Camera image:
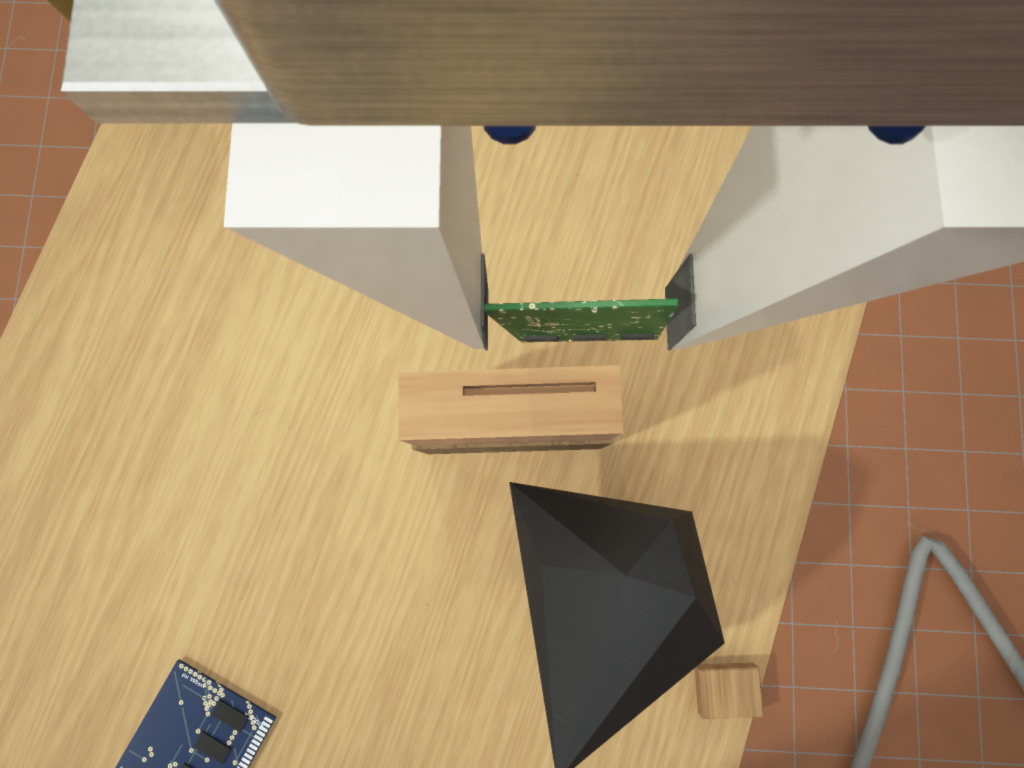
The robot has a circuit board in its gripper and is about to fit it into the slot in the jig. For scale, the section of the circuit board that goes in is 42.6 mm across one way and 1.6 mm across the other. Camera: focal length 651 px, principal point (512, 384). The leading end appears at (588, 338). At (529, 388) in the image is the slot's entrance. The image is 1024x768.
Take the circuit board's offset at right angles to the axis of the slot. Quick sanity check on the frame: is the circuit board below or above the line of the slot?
Above
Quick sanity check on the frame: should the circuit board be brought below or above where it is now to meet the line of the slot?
Below
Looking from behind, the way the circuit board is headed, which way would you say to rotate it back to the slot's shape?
Counterclockwise.
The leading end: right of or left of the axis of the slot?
right
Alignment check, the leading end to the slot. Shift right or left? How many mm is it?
18.4 mm left
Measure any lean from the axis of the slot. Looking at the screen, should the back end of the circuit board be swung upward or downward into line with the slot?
upward
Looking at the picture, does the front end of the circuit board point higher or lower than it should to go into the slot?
higher
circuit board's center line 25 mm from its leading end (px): (585, 328)
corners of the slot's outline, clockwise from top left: (462, 386), (595, 381), (596, 391), (463, 395)
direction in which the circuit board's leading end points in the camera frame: [0.15, 0.05, 0.99]
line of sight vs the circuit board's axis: 7°
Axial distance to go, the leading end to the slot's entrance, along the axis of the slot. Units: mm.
Hard to tell from nearly end-on: probably 8 to 30 mm. A side view would help.
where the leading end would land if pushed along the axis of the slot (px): (584, 346)
